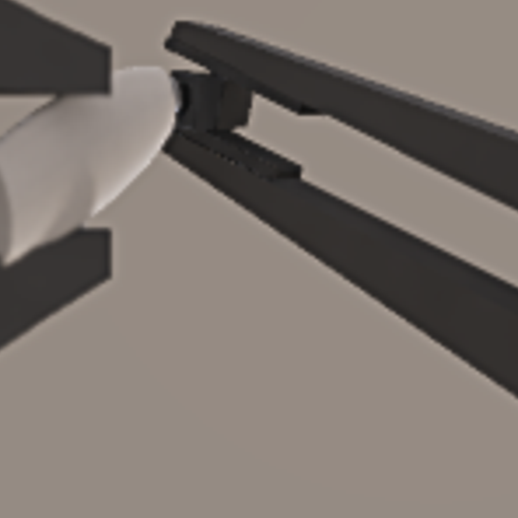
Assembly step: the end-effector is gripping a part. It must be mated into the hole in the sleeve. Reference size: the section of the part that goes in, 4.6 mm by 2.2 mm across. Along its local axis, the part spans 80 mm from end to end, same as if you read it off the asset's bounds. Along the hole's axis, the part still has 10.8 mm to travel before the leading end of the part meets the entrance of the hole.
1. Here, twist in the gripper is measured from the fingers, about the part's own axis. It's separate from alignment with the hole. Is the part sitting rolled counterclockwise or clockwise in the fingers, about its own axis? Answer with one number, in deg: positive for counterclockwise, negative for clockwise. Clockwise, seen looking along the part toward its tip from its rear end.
+7

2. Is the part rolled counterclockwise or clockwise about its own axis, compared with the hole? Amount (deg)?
Counterclockwise, 18 degrees

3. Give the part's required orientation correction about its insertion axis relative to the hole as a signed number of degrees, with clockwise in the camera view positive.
18°

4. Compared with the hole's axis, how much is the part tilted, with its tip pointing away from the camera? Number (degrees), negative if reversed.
+12

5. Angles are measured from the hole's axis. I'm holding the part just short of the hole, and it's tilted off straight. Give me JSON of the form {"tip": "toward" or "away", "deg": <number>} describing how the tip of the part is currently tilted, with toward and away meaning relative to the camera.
{"tip": "away", "deg": 12}

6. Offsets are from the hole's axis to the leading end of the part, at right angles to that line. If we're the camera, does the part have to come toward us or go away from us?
away from us

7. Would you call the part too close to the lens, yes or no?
Yes

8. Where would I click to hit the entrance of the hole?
(181, 100)

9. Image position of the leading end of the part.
(172, 94)

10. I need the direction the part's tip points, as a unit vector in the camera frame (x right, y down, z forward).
[-0.02, -0.12, 0.99]

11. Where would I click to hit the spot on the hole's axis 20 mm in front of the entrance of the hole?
(122, 100)

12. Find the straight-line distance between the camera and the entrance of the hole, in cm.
19.6 cm

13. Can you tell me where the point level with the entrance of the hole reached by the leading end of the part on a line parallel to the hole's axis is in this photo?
(201, 94)
